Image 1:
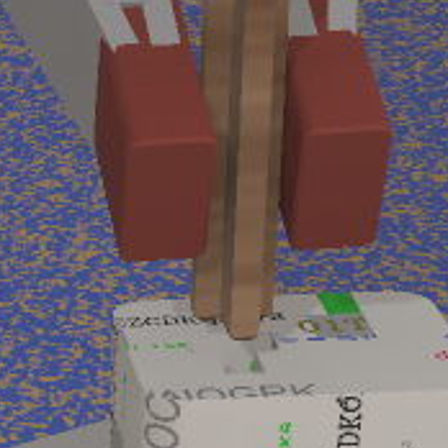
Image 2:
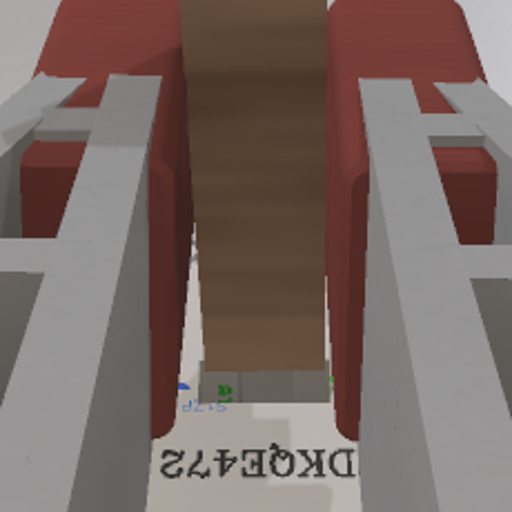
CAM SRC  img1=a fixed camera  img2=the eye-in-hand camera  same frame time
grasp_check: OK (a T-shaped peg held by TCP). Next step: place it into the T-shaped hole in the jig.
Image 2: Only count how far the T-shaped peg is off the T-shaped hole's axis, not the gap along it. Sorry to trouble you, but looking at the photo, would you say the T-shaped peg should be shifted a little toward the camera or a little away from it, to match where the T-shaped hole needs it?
away

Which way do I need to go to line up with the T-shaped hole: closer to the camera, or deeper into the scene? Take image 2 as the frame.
Deeper into the scene.
